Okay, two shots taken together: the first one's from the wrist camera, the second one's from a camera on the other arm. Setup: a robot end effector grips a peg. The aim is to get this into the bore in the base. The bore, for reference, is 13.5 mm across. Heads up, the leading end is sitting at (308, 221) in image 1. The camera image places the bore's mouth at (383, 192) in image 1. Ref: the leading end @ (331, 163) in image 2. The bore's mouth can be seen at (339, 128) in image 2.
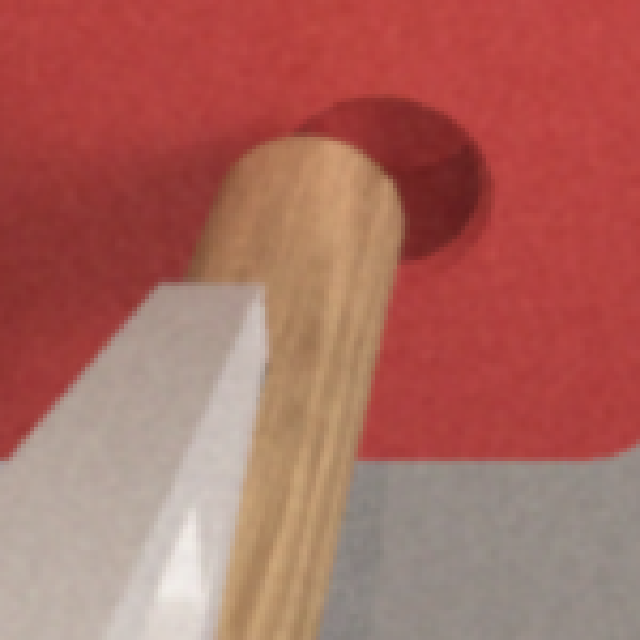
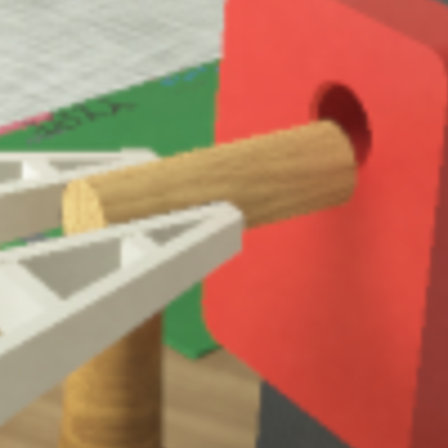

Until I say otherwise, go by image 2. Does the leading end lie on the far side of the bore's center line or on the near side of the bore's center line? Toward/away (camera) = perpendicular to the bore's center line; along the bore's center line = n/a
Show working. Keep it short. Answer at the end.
Image 2: leading end at (331, 163), bore at (339, 128)
Image 1: leading end at (308, 221), bore at (383, 192)
Let g be the gap along the axis, d the offset away from image 2's camera, and s the offset downward in image 2
s ≈ 4.8 mm
In image 2 it looks 2.5 mm out along the axis: 0.79 g + 0.61 d - 0.01 s = 2.5
In image 1 it looks 2.7 mm out along the axis: 0.59 g - 0.61 d + 0.53 s = 2.7
Solving: g = 2.0 mm, d = 1.6 mm
Answer: far side
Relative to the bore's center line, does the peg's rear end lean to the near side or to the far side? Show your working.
Leading end at (331, 163)
30 mm back along its center line: (165, 204)
If it were straight, that would be at (171, 204)
The difference has a component of 6.1 px to the far side
At about 3.62 px/mm, that's 6.1 / 3.62 = 1.7 mm
Its rear end leans asin(1.7 / 30) = 3° that way, so its leading end points to the near side
Answer: far side
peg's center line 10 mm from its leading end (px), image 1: (281, 311)
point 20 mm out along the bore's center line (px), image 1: (346, 395)
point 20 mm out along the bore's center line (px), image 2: (235, 154)
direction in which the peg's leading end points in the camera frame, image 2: [0.81, -0.11, 0.57]
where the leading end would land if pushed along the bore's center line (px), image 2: (340, 160)
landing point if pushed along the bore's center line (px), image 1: (312, 204)
